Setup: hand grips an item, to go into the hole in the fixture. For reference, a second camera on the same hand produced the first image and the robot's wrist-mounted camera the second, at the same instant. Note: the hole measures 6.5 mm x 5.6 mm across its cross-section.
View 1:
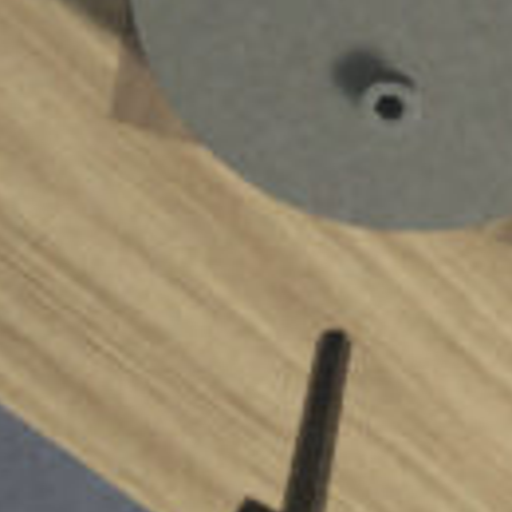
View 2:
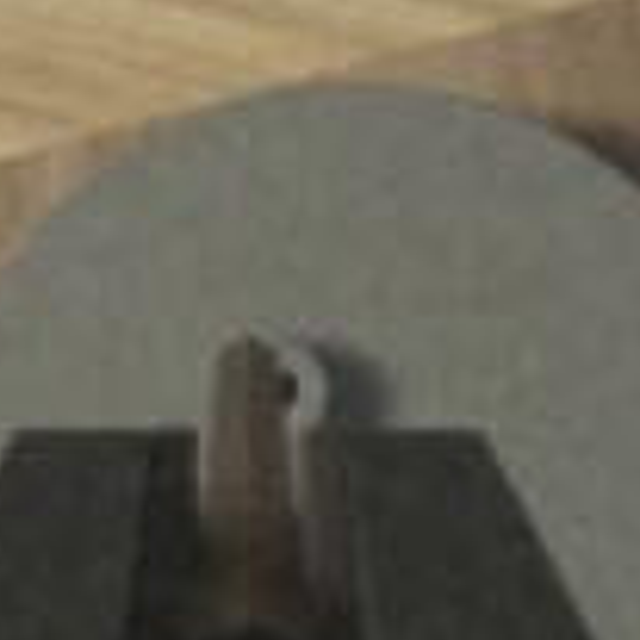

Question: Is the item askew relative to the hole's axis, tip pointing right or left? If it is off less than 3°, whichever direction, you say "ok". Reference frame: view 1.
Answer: ok
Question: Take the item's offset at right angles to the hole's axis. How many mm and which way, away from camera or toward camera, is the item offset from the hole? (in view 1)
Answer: 7.4 mm away from the camera.
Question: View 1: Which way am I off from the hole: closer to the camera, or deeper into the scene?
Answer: Deeper into the scene.
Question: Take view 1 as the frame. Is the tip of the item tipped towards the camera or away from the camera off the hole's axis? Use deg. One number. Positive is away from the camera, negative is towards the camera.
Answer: +5.6
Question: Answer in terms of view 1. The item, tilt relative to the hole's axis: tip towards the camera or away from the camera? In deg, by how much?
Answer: away, 5.6°
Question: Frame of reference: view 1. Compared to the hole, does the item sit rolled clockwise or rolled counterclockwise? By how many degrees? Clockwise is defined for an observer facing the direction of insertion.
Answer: Hard to tell from this view: probably between 21.0° clockwise and 9.0° counterclockwise. I'd look again from closer, or from another side.
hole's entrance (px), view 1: (388, 107)
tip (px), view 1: (334, 340)
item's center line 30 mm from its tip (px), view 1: (308, 480)
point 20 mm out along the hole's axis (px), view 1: (377, 161)
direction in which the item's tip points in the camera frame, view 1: [0.14, -0.48, 0.86]
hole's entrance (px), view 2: (276, 392)
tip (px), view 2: (248, 369)
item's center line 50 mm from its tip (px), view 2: (248, 542)
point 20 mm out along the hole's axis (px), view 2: (274, 410)
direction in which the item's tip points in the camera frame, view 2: [0.00, 0.11, 0.99]
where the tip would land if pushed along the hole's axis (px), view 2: (262, 329)
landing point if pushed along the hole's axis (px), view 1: (376, 137)
